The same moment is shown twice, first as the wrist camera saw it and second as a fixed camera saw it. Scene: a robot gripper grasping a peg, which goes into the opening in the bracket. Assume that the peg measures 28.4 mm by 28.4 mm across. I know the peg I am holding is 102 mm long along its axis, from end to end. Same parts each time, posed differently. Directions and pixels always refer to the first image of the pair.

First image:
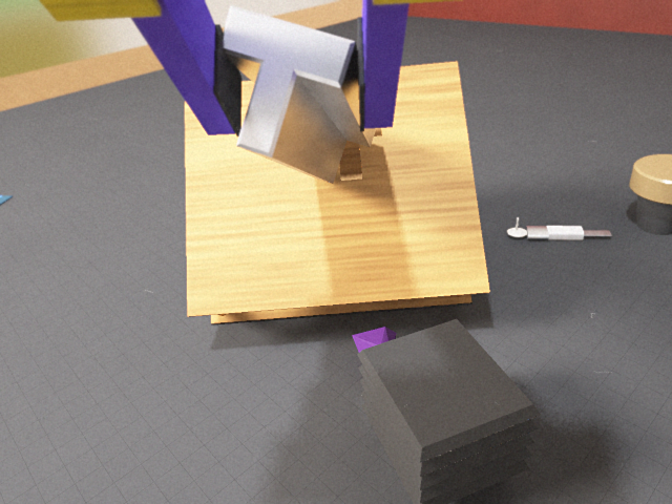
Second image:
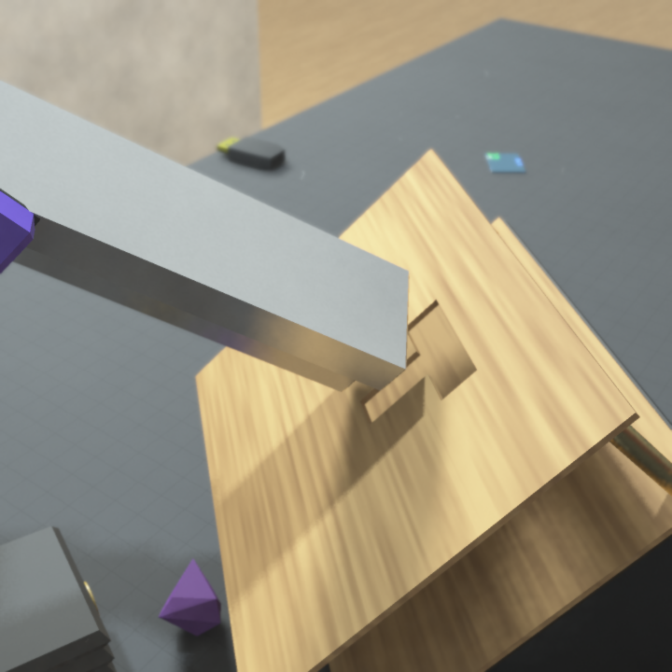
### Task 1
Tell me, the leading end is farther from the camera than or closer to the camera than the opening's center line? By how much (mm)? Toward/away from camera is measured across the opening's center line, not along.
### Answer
Closer, 2 mm
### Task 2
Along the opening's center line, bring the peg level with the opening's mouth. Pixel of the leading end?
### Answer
(335, 154)
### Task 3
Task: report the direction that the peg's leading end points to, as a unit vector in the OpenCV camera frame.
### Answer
[0.13, -0.07, 0.99]

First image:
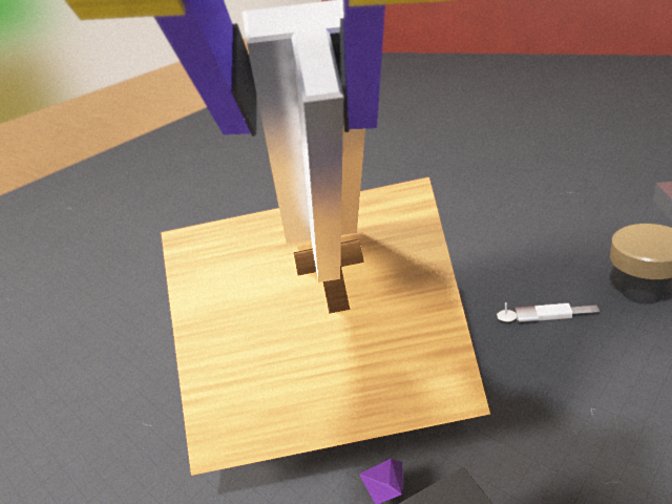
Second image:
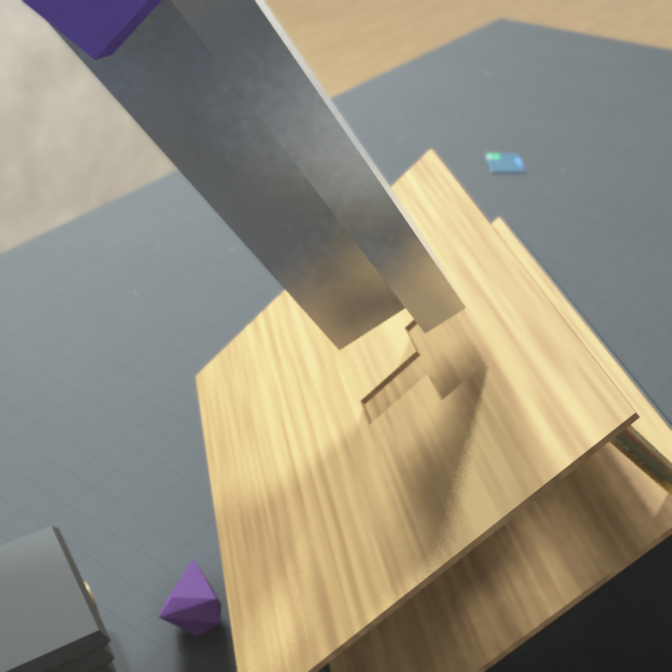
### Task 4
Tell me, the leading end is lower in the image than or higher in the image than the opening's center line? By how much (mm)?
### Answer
Higher, 9 mm
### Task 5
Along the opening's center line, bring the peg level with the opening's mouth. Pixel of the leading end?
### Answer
(326, 257)
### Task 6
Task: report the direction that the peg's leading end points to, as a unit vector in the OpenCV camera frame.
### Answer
[0.00, 0.42, 0.91]

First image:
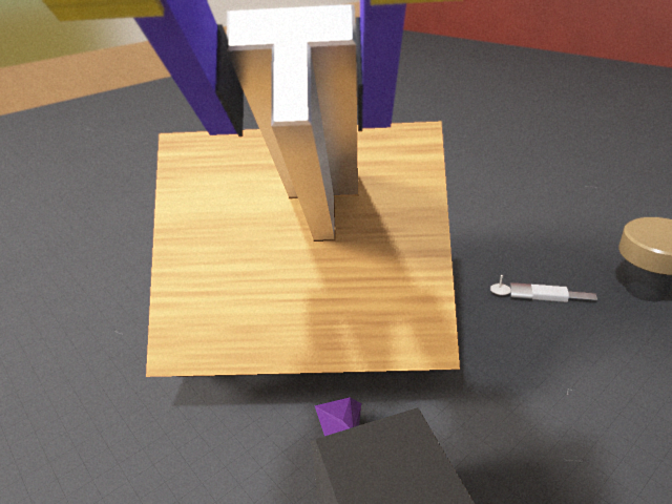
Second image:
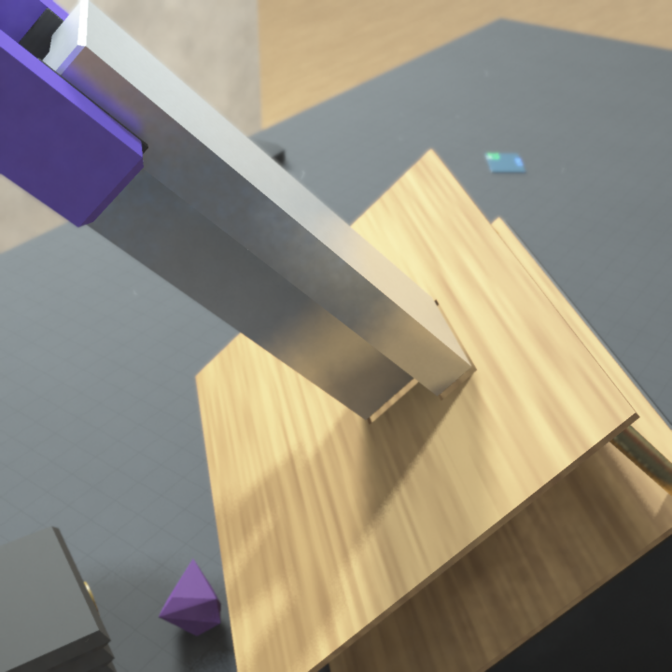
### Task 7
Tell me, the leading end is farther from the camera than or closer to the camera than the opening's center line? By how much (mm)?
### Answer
0 mm
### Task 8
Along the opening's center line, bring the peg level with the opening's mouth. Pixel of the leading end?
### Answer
(323, 206)
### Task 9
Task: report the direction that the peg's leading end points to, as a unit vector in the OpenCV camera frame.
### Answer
[0.05, 0.22, 0.98]

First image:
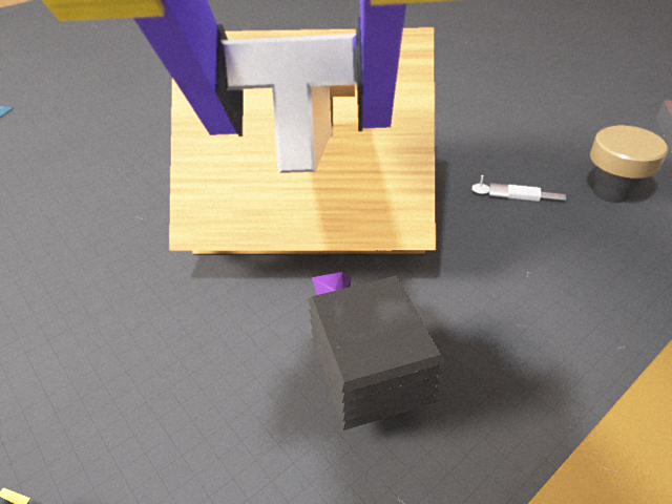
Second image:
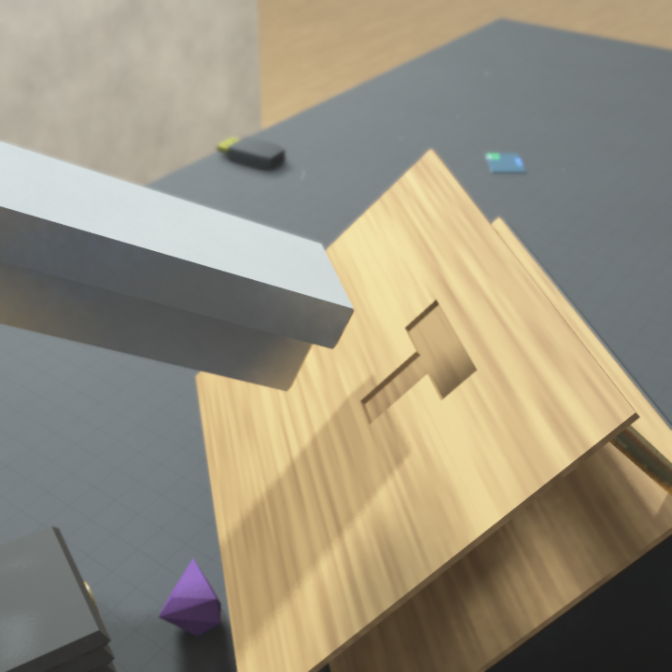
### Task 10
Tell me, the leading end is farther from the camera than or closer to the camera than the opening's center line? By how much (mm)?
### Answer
Closer, 6 mm
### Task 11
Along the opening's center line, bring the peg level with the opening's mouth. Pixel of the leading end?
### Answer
(323, 117)
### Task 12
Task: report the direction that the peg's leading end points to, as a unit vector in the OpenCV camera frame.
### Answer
[0.03, -0.31, 0.95]

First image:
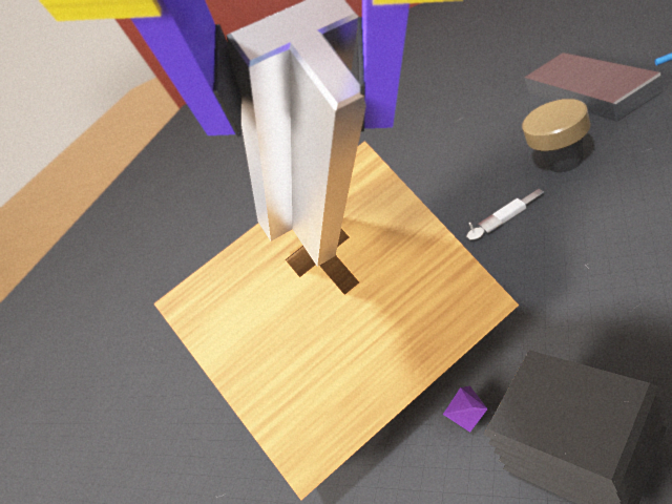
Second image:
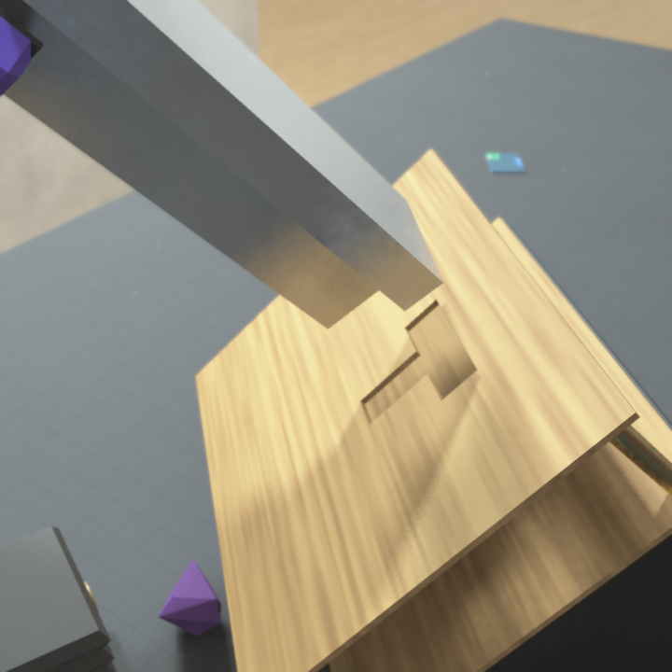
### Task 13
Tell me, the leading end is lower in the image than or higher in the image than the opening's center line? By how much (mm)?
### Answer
Higher, 7 mm
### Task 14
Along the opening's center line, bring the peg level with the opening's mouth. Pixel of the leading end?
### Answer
(310, 249)
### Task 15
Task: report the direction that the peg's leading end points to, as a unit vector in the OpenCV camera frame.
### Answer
[-0.07, 0.35, 0.93]

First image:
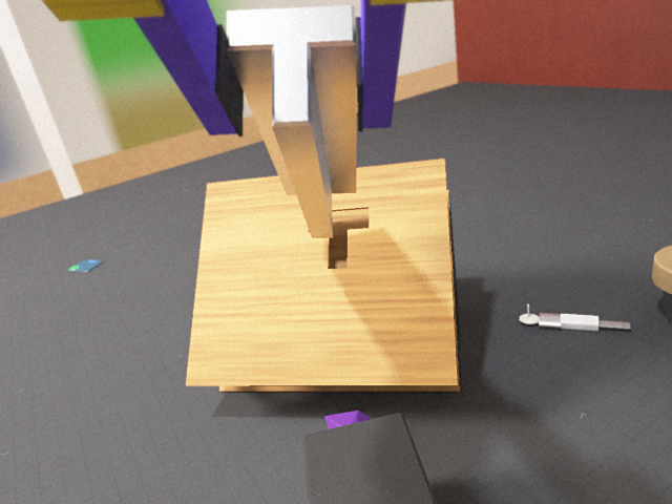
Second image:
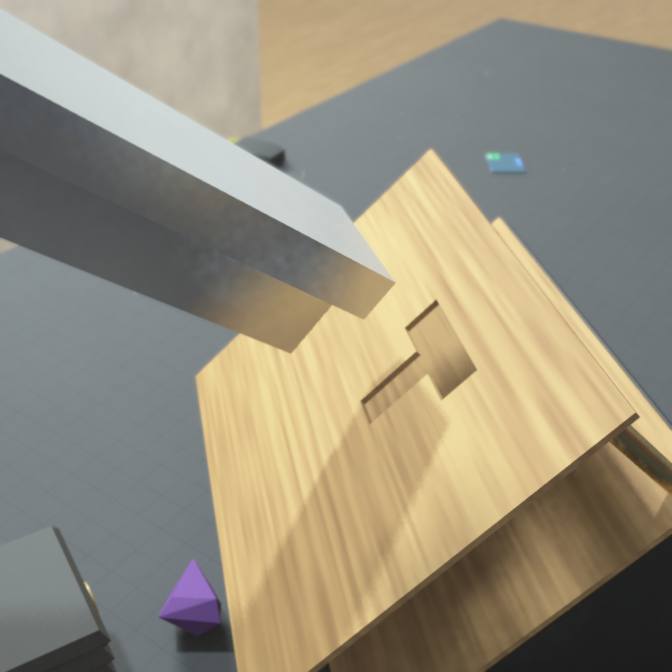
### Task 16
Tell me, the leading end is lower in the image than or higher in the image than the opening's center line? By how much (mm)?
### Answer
Higher, 3 mm
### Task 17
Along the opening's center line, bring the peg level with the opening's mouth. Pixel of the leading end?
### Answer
(340, 232)
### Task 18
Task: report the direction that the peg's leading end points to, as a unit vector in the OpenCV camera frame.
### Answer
[0.04, 0.21, 0.98]
